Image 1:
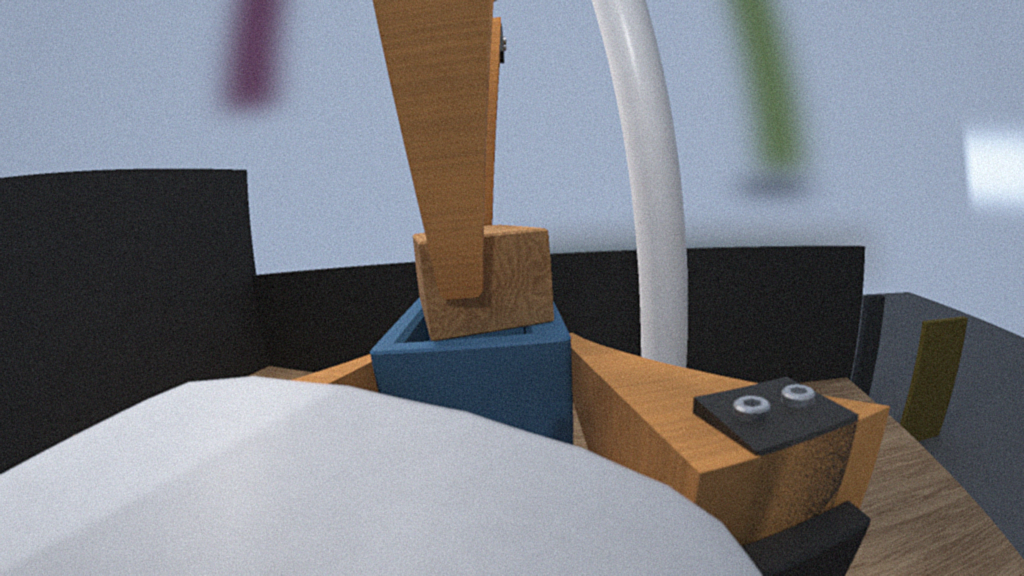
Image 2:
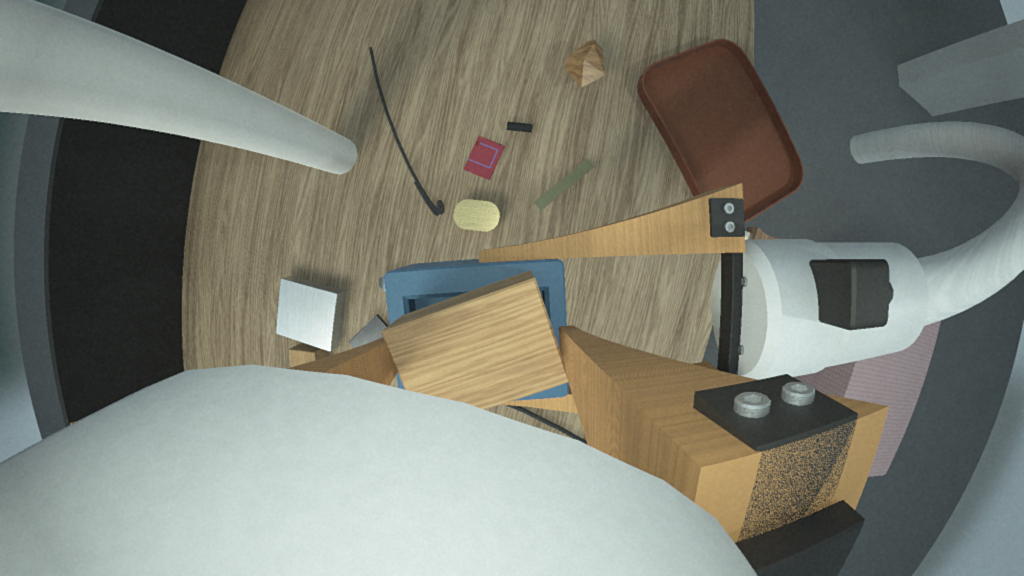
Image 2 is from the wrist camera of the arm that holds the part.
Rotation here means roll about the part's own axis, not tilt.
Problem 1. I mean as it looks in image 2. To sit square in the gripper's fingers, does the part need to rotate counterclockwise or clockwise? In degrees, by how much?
clockwise, 16°
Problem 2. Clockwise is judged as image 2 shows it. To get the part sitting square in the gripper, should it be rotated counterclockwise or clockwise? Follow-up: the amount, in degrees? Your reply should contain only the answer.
clockwise, 16°
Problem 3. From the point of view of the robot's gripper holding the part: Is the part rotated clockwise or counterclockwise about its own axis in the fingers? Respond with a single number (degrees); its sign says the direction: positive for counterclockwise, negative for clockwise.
16
